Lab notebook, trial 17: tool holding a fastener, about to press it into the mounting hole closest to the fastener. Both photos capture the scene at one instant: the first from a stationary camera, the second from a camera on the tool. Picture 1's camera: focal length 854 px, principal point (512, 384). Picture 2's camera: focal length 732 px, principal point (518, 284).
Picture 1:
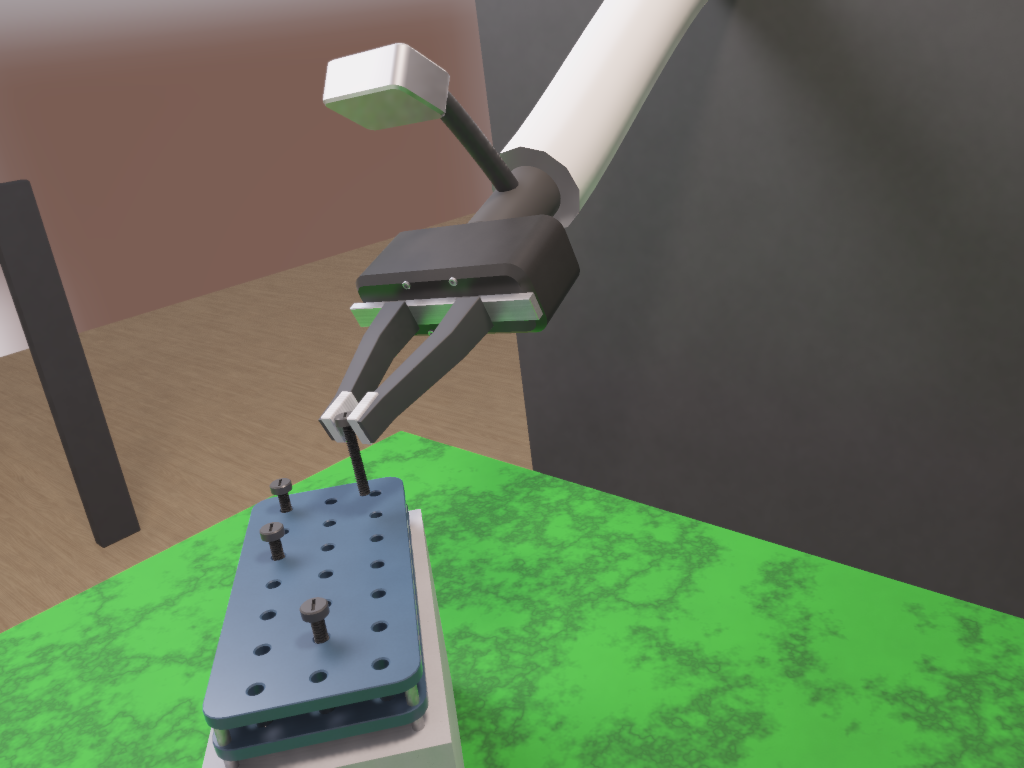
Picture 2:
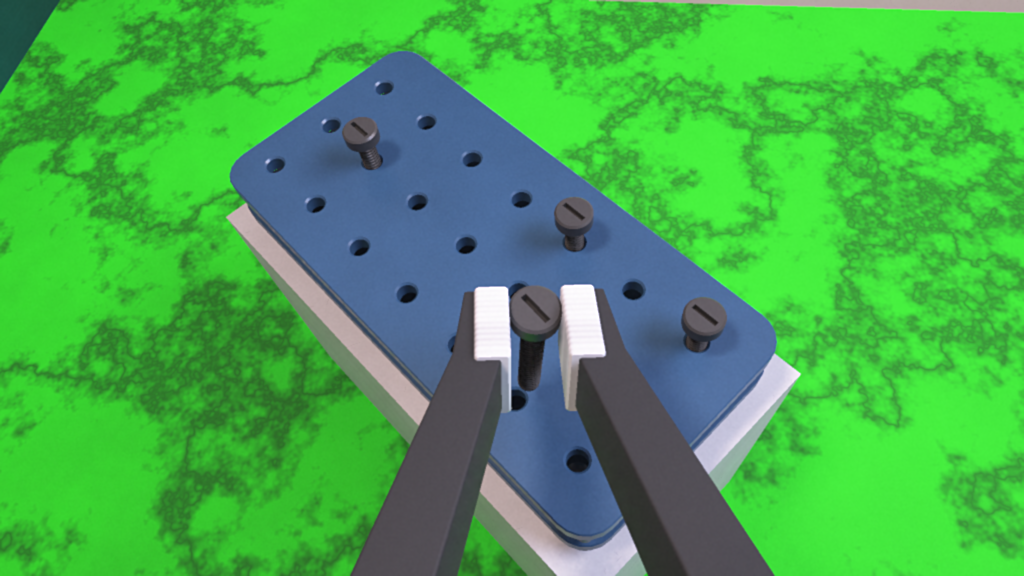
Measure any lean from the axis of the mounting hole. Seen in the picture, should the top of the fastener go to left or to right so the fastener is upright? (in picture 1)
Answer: right
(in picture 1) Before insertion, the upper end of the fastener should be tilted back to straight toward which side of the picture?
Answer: Right
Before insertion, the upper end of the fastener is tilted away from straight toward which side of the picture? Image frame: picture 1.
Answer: Left
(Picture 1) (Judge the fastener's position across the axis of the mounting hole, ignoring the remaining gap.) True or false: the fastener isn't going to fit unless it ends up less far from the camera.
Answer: True
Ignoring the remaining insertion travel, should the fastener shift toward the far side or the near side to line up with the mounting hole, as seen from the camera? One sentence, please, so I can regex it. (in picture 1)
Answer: It should shift toward the near side.
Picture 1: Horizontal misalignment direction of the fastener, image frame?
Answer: left
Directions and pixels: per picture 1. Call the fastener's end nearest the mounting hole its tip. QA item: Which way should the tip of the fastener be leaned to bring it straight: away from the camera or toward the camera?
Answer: The tip should be leaned 5° away from the camera.
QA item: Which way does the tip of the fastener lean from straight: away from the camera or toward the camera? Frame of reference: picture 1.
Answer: The tip leans 5° toward the camera.
